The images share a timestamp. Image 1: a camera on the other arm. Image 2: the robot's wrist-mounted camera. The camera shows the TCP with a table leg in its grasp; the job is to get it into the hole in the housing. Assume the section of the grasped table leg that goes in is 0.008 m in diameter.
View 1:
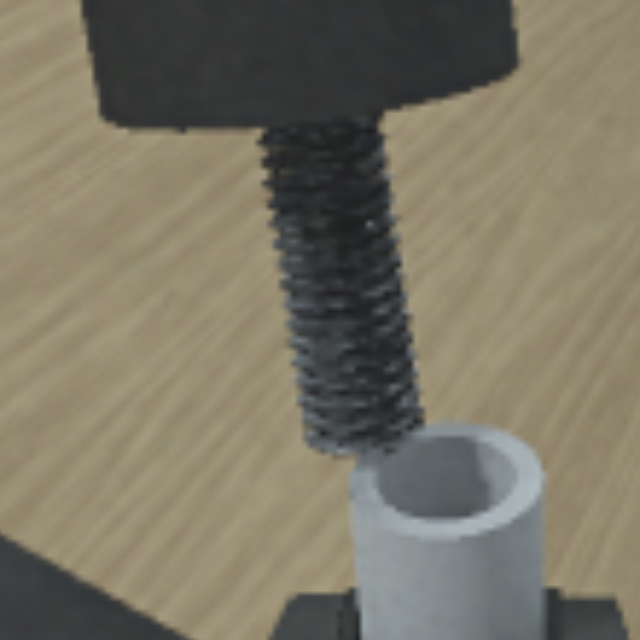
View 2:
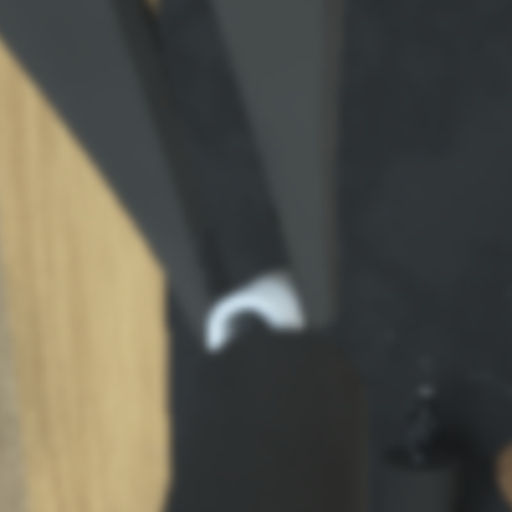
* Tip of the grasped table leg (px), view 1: (365, 433)
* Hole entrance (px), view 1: (446, 477)
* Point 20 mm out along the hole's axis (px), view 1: (434, 189)
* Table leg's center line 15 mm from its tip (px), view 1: (331, 207)
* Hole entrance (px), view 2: (247, 336)
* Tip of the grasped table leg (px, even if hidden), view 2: (286, 350)
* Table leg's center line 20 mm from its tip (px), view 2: (279, 403)
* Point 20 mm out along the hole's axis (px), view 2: (214, 362)
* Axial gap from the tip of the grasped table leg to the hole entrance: 1 mm
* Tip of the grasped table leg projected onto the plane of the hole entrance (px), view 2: (287, 348)
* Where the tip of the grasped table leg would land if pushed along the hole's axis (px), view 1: (366, 446)

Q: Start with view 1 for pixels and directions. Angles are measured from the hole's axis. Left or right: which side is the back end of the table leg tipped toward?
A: Left

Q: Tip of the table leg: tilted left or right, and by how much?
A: Right by 4°

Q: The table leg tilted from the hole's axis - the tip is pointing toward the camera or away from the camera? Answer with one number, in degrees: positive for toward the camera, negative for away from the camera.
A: 13

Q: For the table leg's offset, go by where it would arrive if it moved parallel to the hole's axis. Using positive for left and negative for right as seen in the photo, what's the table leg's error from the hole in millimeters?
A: +5 mm

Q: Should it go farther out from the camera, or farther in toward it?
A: Farther in toward the camera, 4 mm.

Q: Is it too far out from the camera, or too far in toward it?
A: Too far out from the camera, 4 mm.
